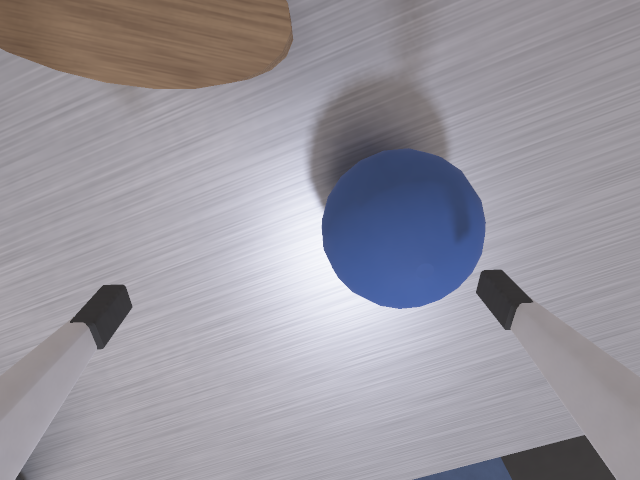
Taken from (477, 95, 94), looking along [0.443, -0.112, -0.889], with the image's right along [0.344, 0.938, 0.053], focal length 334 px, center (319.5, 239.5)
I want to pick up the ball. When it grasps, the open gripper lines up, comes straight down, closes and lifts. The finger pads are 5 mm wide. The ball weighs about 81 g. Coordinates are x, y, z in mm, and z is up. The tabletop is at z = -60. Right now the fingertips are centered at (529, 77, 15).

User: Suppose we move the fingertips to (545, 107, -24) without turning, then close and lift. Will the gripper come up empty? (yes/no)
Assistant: no
